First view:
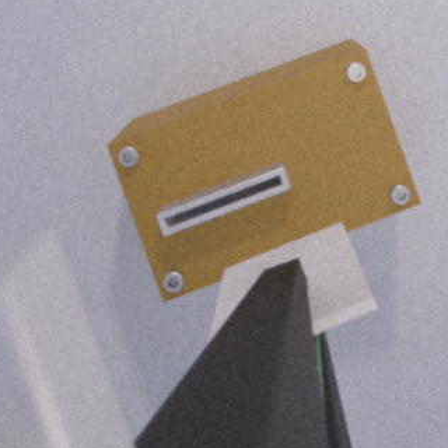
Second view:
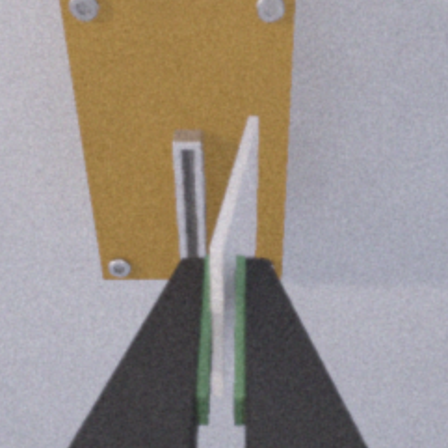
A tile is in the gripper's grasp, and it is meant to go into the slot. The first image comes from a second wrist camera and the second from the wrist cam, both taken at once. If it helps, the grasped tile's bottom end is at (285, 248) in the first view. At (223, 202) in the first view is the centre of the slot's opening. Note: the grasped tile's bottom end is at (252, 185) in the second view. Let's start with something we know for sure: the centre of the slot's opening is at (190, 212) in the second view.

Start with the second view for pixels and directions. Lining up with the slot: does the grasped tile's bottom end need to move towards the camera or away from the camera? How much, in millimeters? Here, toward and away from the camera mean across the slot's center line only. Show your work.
The second view: leading end at (252, 185), slot at (190, 212)
The first view: leading end at (285, 248), slot at (223, 202)
Let g be the gap along the axis, d the offset away from the second view's camera, and s the offset to the right in the second view
s ≈ 14.8 mm
In the second view it looks -7.8 mm out along the axis: 0.59 g + 0.8 d - 0.05 s = -7.8
In the first view it looks 19.8 mm across the axis (right is positive): -0.87 d + 0.49 s = 19.8
Solving: g = 7.6 mm, d = -14.4 mm
Answer: away, 14.4 mm
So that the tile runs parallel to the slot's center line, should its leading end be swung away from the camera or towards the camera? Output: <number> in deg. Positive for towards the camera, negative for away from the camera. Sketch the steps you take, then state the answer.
Leading end at (252, 185)
30 mm back along its center line: (233, 262)
If it were straight, that would be at (253, 268)
The difference has a component of 4.4 px towards the camera
At about 3.8 px/mm, that's 4.4 / 3.8 = 1.2 mm
Its rear end leans asin(1.2 / 30) = 2° that way, so its leading end points away from the camera
Answer: 2
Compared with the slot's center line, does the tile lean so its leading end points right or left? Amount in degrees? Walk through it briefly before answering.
Leading end at (252, 185)
30 mm back along its center line: (233, 262)
If it were straight, that would be at (253, 268)
The difference has a component of 20.3 px left
At about 4.96 px/mm, that's 20.3 / 4.96 = 4.1 mm
Its rear end leans asin(4.1 / 30) = 8° that way, so its leading end points right
Answer: right, 8 degrees
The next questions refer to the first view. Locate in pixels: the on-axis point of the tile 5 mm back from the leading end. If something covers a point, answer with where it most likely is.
(285, 255)
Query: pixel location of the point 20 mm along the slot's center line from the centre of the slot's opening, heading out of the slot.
(216, 234)
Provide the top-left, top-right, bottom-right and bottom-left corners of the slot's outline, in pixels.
(164, 219), (279, 176), (282, 185), (167, 229)
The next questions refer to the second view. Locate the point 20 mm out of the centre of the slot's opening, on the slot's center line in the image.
(185, 262)
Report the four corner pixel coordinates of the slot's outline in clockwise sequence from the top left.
(181, 150), (193, 150), (198, 266), (188, 266)
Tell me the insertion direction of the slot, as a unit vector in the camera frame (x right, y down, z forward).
[0.00, -0.63, 0.78]
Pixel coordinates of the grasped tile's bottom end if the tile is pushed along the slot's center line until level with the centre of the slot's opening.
(252, 167)
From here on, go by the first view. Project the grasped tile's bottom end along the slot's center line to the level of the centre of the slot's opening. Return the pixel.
(284, 235)
